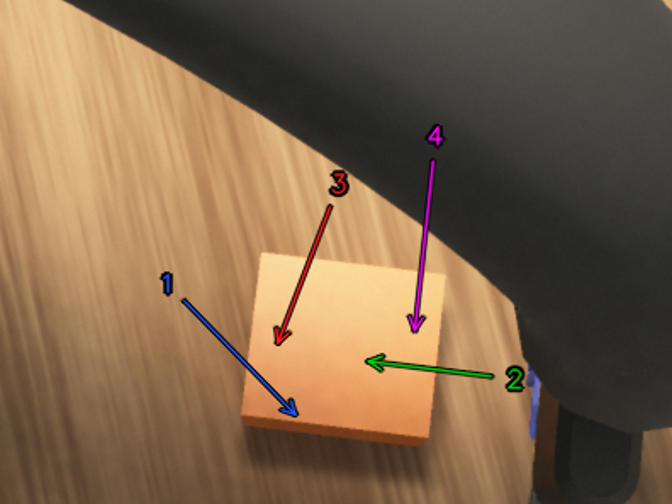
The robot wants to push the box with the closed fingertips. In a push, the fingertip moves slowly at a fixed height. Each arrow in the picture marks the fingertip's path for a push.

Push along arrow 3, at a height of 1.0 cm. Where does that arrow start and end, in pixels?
From (330, 206) to (277, 343)

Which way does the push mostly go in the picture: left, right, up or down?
down

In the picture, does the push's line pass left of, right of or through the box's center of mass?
Left of it

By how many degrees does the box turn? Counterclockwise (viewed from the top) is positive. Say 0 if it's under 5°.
35
